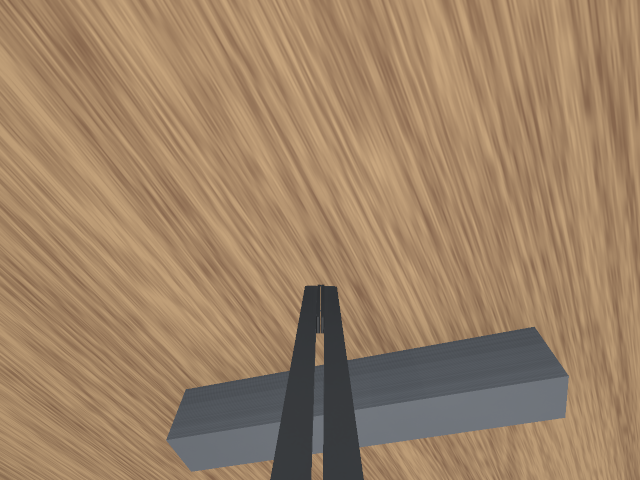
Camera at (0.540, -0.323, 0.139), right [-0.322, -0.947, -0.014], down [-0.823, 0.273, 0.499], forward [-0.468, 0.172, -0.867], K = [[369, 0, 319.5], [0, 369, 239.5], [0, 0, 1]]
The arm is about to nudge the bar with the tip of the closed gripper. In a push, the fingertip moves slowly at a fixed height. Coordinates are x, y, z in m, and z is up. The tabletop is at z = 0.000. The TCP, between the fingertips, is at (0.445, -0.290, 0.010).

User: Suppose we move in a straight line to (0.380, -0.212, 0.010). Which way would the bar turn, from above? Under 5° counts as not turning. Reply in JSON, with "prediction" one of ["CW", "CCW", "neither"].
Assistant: {"prediction": "CCW"}

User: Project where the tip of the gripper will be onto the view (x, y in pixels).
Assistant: (225, 415)

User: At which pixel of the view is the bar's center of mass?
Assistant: (356, 402)

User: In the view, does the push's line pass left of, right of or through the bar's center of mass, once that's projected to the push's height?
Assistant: Left of it
